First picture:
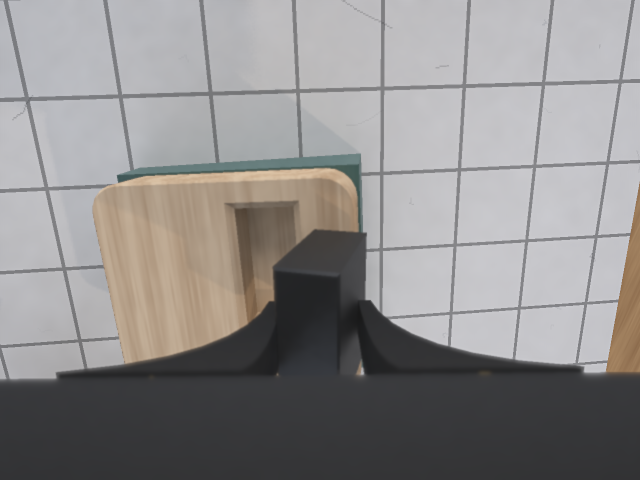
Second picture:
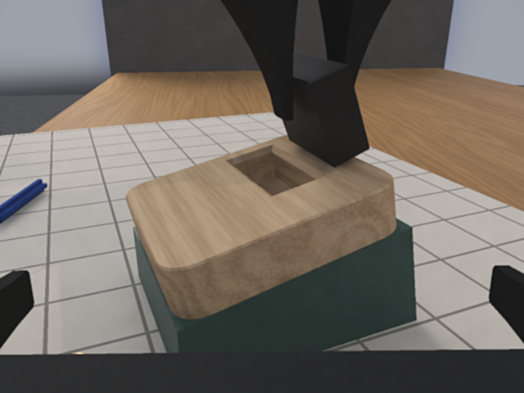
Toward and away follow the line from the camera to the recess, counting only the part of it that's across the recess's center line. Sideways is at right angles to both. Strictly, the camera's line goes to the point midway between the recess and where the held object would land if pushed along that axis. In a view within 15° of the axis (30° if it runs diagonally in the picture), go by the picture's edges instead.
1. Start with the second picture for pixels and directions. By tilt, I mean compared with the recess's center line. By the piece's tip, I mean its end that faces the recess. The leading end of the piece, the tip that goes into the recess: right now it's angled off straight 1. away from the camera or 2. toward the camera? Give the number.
1

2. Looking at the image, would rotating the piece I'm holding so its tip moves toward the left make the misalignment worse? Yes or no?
No

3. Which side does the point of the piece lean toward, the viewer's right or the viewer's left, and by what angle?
The viewer's right, 9°

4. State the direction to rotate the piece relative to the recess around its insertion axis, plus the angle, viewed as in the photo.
counterclockwise, 3°

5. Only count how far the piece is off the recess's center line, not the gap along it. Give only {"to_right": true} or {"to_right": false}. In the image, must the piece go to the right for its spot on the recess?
{"to_right": false}

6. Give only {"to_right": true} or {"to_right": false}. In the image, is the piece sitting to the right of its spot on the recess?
{"to_right": true}

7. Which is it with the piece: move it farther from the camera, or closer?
Move it closer to the camera, 5.0 mm.
